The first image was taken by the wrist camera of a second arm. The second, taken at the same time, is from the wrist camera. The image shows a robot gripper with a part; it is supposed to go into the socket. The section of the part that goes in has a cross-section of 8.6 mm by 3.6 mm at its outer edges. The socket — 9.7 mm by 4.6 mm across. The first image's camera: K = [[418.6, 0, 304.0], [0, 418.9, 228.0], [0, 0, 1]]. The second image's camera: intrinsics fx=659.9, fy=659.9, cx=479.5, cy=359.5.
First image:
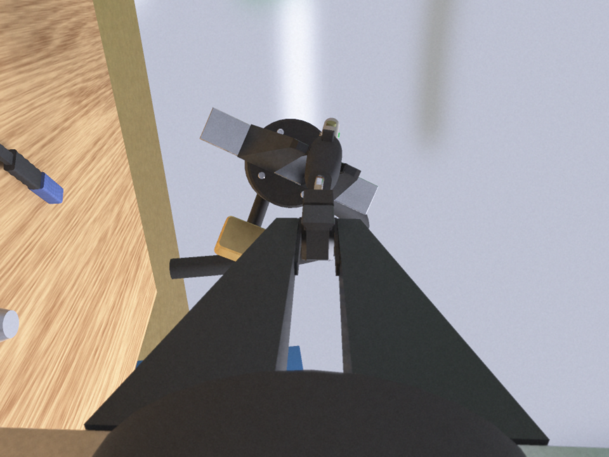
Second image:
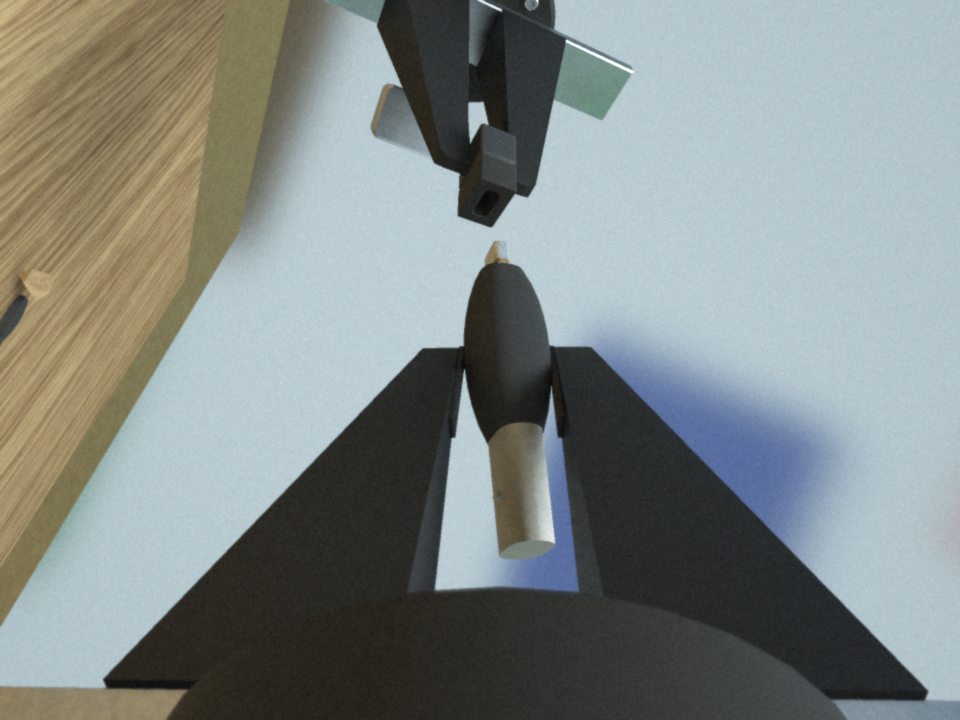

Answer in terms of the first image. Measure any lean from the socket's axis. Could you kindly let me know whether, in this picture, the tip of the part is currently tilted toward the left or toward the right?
The tip is tilted toward the left.

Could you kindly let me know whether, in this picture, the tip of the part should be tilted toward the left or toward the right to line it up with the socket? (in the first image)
The tip should be tilted toward the right.

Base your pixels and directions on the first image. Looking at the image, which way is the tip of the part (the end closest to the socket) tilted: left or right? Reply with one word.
left

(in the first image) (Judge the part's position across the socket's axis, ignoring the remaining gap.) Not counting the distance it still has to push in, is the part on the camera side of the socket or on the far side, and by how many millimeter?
On the far side, 7.4 mm.

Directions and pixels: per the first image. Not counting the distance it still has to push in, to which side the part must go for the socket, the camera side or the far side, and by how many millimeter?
To the camera side, 7.4 mm.

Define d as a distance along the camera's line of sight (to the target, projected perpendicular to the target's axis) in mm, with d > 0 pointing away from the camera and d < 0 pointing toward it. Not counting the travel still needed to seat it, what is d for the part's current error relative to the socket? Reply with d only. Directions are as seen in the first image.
7.4
